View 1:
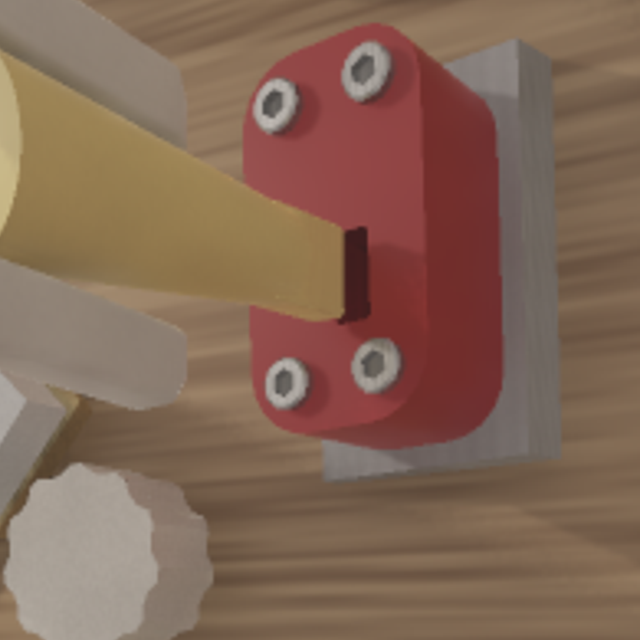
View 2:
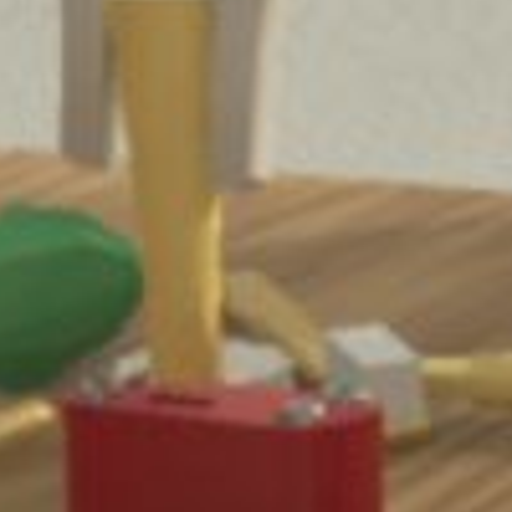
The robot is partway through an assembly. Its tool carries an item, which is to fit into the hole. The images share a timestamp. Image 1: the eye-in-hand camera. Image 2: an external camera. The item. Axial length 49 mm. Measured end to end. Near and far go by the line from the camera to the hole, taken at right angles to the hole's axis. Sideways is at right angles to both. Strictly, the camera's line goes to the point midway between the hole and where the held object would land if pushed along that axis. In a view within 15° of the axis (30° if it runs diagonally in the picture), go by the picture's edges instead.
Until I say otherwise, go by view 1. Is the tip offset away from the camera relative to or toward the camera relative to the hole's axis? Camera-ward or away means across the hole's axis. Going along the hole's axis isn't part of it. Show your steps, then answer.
View 1: tip at (328, 275), hole at (351, 275)
View 2: tip at (187, 382), hole at (181, 400)
Let g be the gap along the axis, d the offset away from view 1's camera, and s the offset downward in view 1
s ≈ 0.8 mm
In view 1 it looks 2.3 mm out along the axis: 0.56 g + 0.83 d = 2.3
In view 2 it looks 2.3 mm out along the axis: 0.98 g + 0.08 d + 0.17 s = 2.3
Solving: g = 2.1 mm, d = 1.4 mm
=> away
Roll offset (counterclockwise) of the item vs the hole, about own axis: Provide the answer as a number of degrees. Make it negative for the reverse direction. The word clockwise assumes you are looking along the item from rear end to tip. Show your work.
Across its tip, its midline runs from (327, 231) to (329, 318)
Matched to the hole, that would run from (325, 232) to (330, 317)
So it's rolled about 3° clockwise
=> -3
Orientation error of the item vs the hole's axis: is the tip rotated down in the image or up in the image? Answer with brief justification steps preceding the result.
Tip at (328, 275)
30 mm back along its center line: (139, 212)
If it were straight, that would be at (139, 195)
The difference has a component of 15.2 px down in the image
At about 12.61 px/mm, that's 15.2 / 12.61 = 1.2 mm
Its rear end leans asin(1.2 / 30) = 2° that way, so its tip points up in the image
=> up
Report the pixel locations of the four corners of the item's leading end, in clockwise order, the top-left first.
(313, 235), (342, 228), (343, 315), (314, 320)
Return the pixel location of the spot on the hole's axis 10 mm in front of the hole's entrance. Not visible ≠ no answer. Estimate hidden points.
(299, 253)
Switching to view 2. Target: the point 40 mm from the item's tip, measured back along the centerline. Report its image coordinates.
(168, 67)
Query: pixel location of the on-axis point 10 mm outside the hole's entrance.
(179, 323)
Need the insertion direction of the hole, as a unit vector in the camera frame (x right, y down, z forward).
[-0.03, 0.97, 0.25]
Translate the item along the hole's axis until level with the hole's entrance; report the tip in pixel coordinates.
(187, 398)
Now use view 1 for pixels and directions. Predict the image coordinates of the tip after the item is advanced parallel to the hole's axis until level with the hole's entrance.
(339, 279)
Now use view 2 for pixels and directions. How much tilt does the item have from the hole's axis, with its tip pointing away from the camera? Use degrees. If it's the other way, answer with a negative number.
-1
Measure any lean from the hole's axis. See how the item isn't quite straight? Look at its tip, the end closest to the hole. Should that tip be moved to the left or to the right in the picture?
Left
